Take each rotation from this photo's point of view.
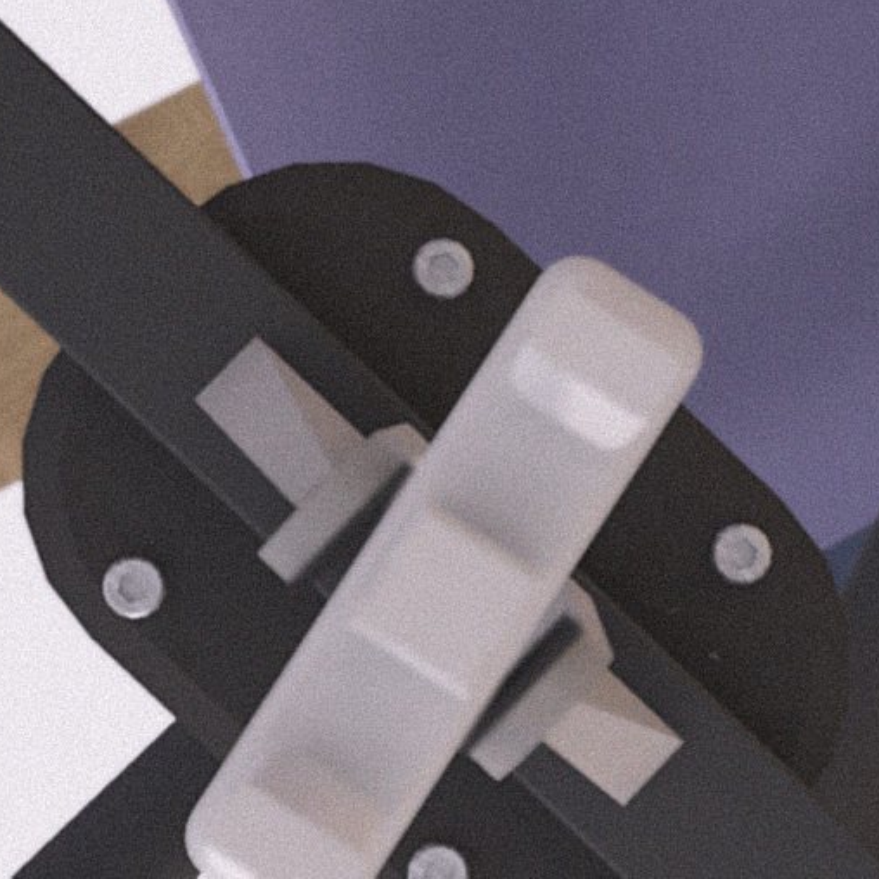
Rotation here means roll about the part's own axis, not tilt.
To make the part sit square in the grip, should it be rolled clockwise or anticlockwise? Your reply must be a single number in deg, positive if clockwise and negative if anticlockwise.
11
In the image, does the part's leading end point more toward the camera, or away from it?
Toward
